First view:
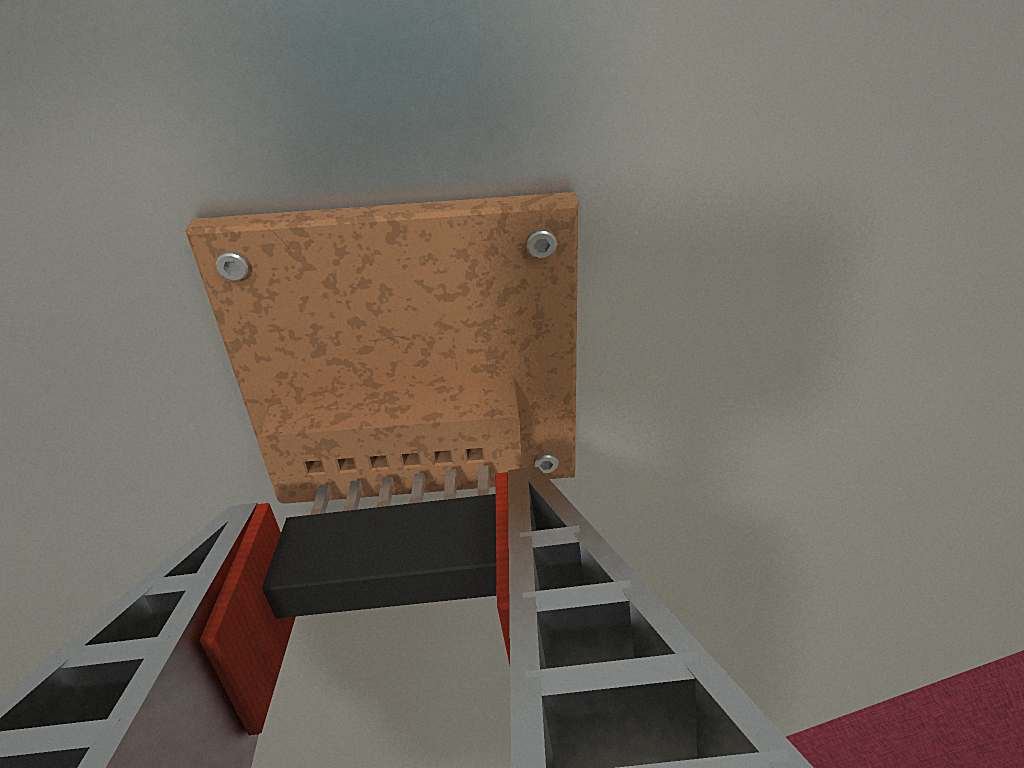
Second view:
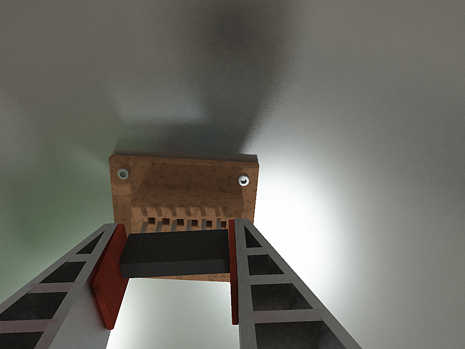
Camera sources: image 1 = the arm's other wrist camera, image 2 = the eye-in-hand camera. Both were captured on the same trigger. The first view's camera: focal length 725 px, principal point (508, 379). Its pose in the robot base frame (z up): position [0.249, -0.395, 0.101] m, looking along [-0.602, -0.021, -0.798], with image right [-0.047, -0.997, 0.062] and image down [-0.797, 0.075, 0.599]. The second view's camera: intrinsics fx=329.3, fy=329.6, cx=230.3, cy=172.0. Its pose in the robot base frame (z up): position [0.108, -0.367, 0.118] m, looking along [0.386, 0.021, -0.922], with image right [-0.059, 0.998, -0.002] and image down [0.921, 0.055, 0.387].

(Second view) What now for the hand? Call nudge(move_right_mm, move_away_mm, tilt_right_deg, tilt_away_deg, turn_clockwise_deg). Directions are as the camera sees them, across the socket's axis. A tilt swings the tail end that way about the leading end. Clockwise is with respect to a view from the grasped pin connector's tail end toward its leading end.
nudge(1.7, 1.4, -4, -4, 5)
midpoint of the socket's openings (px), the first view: (394, 461)
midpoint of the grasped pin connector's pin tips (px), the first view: (404, 478)
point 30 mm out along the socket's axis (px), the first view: (379, 627)
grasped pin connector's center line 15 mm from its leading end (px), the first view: (392, 548)
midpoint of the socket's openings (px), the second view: (187, 222)
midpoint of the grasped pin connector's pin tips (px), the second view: (182, 221)
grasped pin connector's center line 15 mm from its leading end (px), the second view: (178, 250)
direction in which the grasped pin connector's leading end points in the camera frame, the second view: [-0.04, -0.46, 0.89]
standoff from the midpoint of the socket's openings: 2.2 mm
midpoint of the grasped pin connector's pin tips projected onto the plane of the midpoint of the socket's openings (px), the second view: (183, 218)
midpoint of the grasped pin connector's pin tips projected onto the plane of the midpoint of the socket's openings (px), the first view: (404, 469)
